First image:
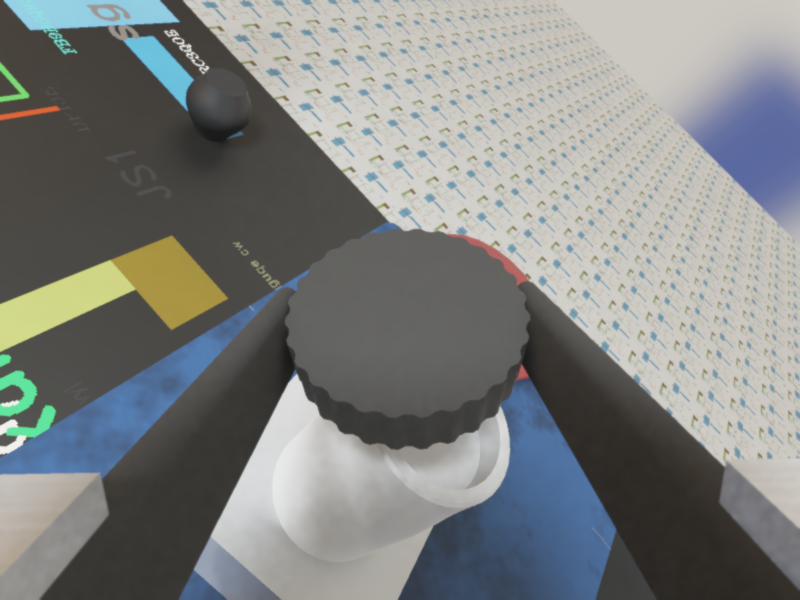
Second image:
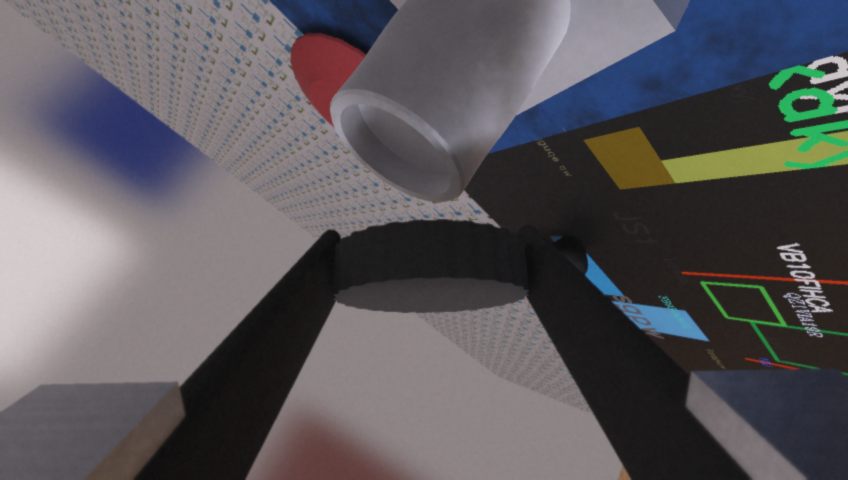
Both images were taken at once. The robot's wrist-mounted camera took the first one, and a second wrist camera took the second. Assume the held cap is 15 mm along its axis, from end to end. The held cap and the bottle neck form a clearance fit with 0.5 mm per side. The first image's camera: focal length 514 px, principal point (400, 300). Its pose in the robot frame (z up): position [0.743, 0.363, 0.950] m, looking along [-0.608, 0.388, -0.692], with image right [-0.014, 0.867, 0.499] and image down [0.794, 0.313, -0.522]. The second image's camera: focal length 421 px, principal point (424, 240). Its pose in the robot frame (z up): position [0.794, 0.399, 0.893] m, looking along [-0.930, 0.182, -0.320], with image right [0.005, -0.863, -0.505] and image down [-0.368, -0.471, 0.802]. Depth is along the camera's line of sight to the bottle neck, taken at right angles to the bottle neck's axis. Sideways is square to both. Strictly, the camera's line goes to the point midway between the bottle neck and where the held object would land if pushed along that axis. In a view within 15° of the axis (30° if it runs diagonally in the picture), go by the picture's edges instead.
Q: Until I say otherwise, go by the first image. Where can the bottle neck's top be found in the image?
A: (445, 418)
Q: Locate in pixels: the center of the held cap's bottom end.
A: (407, 345)
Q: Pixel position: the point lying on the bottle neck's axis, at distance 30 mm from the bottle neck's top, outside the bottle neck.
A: (510, 376)
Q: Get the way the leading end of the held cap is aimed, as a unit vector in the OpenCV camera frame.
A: [0.03, 0.66, 0.75]
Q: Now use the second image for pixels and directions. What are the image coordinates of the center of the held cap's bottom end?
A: (429, 251)
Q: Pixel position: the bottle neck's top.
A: (394, 154)
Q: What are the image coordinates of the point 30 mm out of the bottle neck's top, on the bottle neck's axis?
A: (341, 227)
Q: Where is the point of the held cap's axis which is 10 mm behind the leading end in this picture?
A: (430, 283)
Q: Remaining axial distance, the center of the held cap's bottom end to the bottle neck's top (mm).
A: 21.5 mm
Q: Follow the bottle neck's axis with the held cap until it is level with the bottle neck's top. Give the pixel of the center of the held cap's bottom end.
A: (462, 198)
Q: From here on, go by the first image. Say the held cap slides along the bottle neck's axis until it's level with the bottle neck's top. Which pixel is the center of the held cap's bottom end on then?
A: (369, 379)
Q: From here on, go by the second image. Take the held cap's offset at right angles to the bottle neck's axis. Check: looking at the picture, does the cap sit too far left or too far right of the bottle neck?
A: Too far right
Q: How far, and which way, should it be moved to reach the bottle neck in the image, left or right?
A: 26.3 mm left
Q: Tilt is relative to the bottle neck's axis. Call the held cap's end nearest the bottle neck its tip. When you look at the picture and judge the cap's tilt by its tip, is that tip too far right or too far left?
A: The tip is too far left.
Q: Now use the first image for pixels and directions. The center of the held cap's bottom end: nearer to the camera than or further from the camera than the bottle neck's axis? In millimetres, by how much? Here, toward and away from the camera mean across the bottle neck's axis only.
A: Nearer, 14.3 mm
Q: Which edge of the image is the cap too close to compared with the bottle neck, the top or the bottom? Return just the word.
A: top
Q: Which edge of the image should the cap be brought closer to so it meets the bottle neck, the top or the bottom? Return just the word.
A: bottom
